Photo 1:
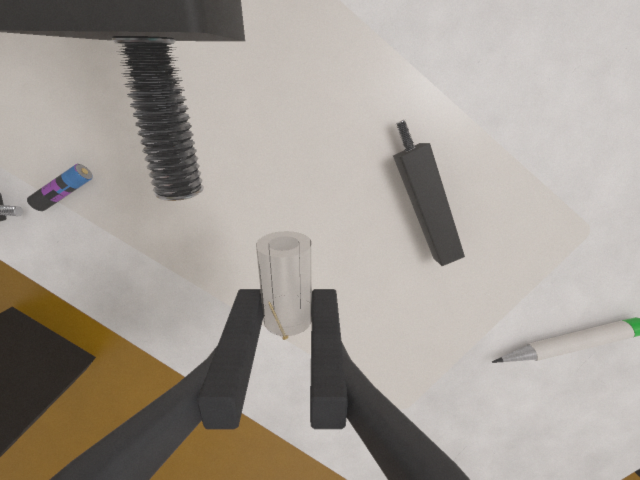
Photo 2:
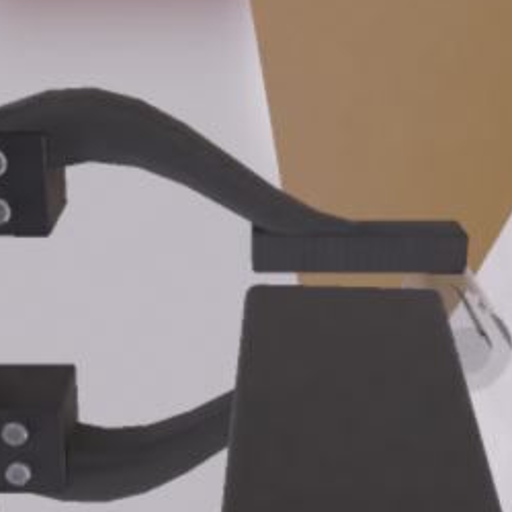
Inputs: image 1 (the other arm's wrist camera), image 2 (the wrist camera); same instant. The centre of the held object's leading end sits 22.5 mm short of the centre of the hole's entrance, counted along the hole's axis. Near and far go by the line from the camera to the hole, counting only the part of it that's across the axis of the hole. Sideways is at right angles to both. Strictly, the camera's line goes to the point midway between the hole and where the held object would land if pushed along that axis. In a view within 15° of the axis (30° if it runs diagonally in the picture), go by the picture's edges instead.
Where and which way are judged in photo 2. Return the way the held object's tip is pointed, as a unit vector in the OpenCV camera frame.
[0.05, -0.40, 0.92]
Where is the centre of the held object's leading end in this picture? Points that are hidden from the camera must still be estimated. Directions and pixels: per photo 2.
(335, 313)
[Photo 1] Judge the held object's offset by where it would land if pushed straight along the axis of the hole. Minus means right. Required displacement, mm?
-20 mm
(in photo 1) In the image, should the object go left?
No
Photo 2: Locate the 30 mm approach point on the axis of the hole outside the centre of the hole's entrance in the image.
(508, 432)
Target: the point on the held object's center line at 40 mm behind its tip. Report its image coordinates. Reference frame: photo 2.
(344, 446)
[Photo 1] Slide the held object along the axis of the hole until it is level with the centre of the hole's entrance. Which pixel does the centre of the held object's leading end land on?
(202, 298)
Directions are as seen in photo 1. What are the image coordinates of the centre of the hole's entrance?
(283, 243)
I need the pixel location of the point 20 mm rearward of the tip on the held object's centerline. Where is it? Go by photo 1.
(148, 55)
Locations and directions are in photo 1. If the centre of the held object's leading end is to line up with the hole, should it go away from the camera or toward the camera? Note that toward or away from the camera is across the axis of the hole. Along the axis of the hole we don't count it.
away
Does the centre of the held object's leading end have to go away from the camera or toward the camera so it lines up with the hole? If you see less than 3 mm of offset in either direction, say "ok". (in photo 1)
away
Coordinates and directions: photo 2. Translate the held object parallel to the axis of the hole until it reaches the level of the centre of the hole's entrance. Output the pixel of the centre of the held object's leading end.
(324, 265)
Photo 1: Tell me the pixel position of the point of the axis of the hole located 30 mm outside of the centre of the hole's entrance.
(277, 126)
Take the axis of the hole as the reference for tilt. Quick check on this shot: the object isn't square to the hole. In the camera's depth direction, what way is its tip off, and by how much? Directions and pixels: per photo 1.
Away from the camera, 3°
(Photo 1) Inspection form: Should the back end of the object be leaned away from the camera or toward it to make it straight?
The back end should be leaned 3° away from the camera.
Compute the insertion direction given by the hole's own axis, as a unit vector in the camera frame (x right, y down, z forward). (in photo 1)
[0.00, 0.89, 0.47]
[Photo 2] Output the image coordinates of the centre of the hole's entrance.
(466, 351)
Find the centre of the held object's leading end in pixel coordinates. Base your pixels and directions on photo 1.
(179, 192)
